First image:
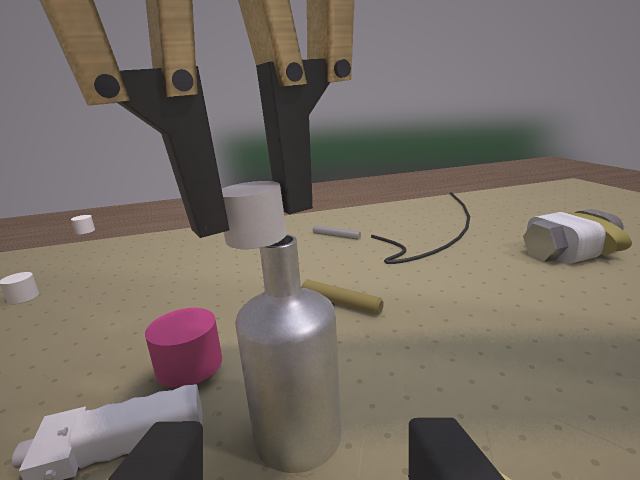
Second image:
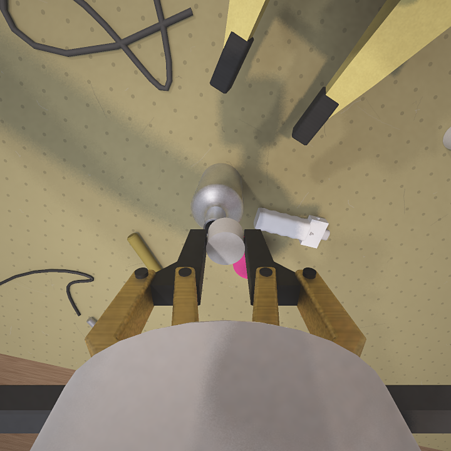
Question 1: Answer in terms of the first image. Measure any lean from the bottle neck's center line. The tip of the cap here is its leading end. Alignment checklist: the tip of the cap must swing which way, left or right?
left
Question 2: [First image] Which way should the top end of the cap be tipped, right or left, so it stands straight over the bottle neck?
It should be tipped right.
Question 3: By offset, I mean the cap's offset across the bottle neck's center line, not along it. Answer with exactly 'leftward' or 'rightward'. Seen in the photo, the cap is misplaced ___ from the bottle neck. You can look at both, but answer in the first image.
leftward
